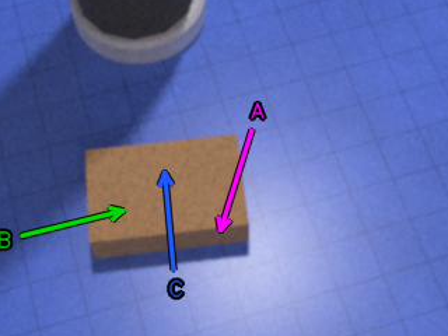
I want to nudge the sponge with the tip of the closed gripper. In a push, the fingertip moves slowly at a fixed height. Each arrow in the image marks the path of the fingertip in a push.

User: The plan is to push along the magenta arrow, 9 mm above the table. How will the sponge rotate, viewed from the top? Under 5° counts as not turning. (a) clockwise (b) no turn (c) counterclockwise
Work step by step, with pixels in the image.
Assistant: The push goes from [251, 130] to [220, 230].
In the image, it goes mostly down.
The center of mass is at [167, 195].
The push's line passes right of the center of mass.
Pushing down, right of the center of mass, turns it clockwise.
Answer: a
